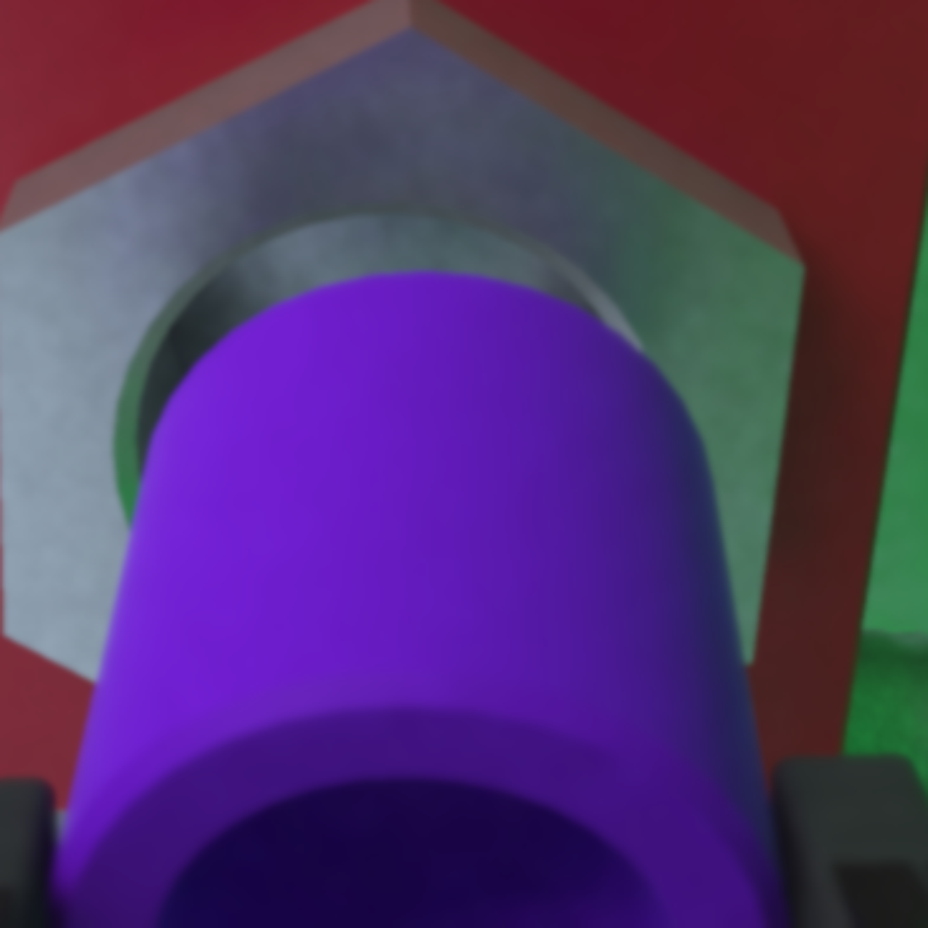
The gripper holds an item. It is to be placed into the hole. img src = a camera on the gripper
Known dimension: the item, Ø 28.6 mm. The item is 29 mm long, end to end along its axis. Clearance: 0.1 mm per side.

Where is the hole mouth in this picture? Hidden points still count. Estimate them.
(388, 458)

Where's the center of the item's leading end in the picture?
(426, 519)

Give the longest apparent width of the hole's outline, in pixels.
509 px

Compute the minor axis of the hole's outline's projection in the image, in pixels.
447 px

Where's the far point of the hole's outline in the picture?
(397, 672)

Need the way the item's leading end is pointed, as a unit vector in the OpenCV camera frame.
[0.05, -0.49, 0.87]

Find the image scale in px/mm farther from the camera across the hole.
15.6

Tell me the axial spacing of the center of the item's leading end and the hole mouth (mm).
13.5 mm

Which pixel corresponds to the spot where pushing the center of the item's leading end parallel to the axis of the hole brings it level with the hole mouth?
(419, 396)

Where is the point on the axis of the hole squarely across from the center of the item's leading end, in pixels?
(391, 586)

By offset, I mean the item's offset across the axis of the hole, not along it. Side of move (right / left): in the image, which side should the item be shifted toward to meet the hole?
Left

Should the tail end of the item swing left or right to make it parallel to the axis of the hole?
right

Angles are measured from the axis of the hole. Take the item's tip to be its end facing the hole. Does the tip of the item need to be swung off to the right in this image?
No.

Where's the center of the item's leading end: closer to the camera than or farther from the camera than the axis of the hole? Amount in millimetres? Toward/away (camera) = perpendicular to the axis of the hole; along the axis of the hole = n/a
closer, 3.8 mm

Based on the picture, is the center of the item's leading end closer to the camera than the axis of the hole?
yes

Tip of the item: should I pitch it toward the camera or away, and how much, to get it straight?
Away, 6°

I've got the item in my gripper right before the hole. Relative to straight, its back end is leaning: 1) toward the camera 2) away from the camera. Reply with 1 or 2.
2
